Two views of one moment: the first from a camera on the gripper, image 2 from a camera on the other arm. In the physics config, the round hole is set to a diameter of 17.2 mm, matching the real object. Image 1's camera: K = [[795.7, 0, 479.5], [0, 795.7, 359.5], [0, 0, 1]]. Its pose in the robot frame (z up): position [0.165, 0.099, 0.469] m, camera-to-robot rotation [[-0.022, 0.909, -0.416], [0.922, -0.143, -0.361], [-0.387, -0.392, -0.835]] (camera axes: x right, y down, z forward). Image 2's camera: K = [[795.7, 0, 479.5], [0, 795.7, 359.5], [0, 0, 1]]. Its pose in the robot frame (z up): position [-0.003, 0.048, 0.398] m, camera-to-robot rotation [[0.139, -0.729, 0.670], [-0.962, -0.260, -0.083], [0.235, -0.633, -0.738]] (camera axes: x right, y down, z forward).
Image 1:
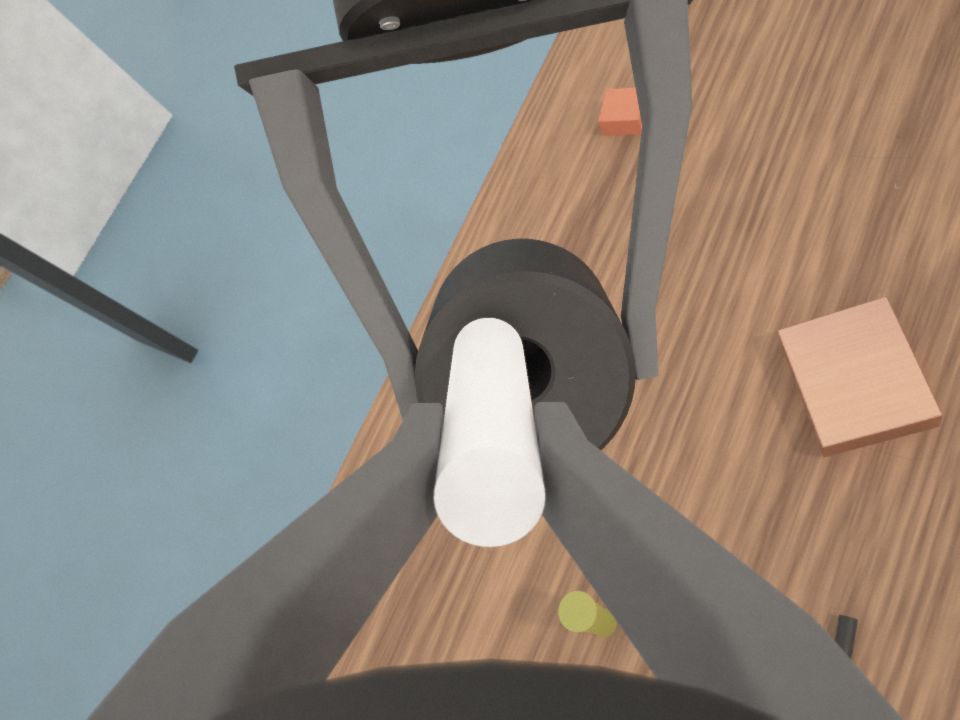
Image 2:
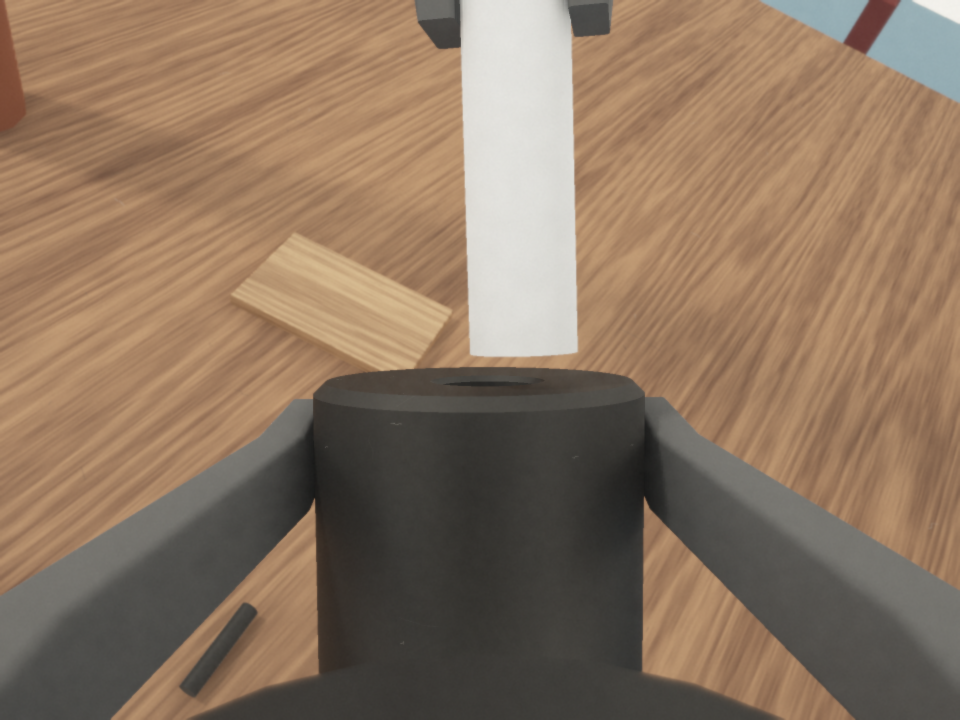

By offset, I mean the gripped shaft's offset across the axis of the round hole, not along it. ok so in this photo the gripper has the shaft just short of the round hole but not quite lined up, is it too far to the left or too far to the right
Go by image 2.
too far to the right

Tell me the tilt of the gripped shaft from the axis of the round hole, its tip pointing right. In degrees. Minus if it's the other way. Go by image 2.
+1

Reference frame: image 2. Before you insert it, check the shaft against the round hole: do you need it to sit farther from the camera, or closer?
Farther

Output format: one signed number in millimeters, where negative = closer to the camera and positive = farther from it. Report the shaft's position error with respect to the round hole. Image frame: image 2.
-8.3

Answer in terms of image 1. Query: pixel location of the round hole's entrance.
x=517, y=372

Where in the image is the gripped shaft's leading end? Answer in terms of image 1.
x=488, y=351

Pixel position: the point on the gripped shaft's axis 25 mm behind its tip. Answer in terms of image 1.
x=488, y=386

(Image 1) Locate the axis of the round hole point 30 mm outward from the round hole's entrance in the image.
x=519, y=418

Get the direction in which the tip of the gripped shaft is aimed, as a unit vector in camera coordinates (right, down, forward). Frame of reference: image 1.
[0.01, -0.30, 0.95]

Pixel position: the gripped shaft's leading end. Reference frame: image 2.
x=523, y=352

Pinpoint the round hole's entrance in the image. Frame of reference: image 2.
x=487, y=380

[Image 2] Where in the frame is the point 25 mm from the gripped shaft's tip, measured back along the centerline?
x=519, y=191

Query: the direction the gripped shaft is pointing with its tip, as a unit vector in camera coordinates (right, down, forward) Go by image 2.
[0.03, 1.00, 0.07]

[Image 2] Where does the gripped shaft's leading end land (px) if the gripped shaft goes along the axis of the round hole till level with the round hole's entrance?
x=523, y=385

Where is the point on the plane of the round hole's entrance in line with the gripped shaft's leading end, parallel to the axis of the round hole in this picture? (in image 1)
x=488, y=345

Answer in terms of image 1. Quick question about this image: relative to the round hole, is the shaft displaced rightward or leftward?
It's displaced leftward.

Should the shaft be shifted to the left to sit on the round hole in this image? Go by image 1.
No

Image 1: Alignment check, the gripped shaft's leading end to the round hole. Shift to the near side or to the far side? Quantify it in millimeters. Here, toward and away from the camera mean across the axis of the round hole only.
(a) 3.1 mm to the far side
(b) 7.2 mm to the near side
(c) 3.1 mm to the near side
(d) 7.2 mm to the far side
d

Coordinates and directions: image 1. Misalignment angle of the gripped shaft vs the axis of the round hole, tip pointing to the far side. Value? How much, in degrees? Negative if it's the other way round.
0

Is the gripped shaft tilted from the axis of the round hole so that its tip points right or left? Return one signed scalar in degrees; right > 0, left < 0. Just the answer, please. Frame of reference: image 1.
-1

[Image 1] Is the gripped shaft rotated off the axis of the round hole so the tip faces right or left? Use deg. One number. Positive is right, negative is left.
-1
